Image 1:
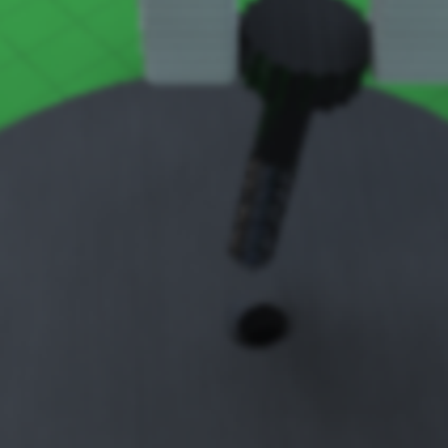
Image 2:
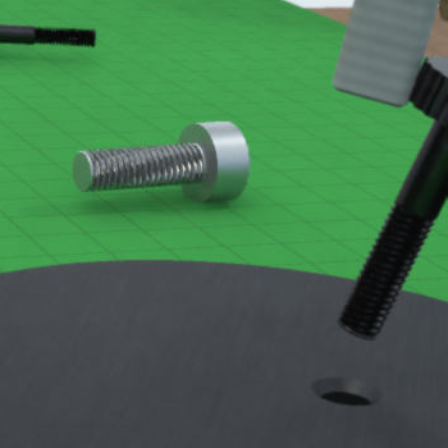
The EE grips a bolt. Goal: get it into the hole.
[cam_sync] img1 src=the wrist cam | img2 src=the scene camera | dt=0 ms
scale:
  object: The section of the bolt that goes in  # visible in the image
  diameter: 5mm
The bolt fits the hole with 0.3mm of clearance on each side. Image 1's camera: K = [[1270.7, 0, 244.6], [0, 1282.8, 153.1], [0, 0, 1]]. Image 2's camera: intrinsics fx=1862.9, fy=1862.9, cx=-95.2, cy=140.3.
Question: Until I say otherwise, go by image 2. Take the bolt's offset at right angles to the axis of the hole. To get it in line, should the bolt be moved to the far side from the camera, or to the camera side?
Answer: To the camera side, 4.1 mm.
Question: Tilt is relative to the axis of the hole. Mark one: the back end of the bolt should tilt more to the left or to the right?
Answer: left
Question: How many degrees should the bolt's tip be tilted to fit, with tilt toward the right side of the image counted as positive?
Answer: 18°
